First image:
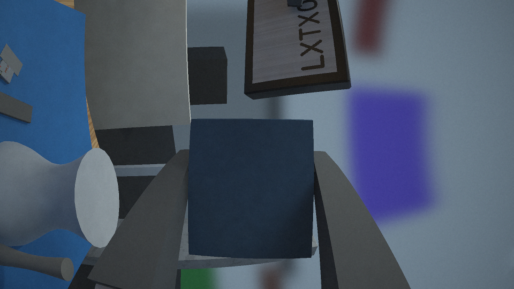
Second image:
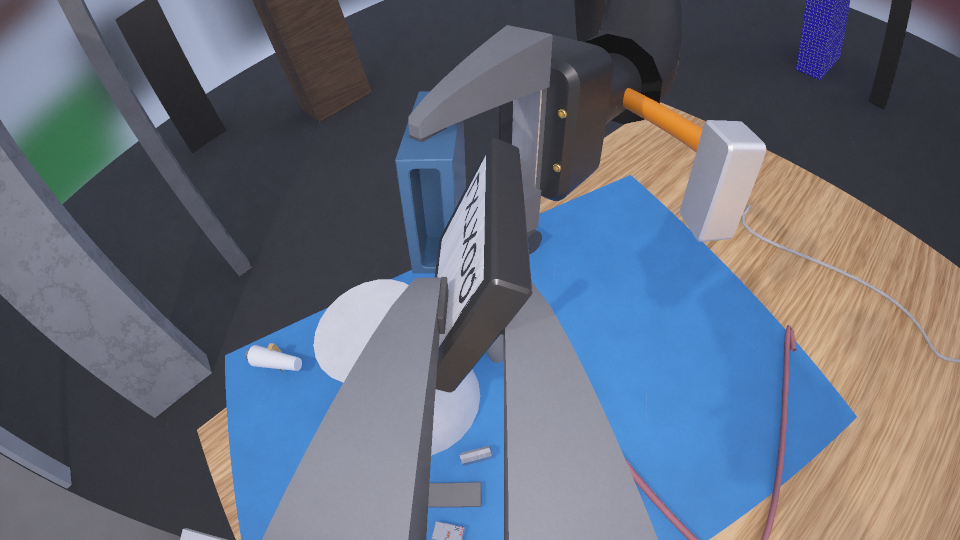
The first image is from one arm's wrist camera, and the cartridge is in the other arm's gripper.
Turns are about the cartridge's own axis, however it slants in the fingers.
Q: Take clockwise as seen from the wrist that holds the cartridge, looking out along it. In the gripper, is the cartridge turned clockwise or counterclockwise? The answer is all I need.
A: Clockwise
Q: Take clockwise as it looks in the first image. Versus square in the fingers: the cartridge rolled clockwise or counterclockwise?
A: Counterclockwise
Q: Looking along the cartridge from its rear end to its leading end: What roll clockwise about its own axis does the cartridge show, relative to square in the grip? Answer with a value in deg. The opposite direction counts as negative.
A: +25
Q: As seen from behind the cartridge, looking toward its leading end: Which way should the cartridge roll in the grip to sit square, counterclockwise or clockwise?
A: Counterclockwise
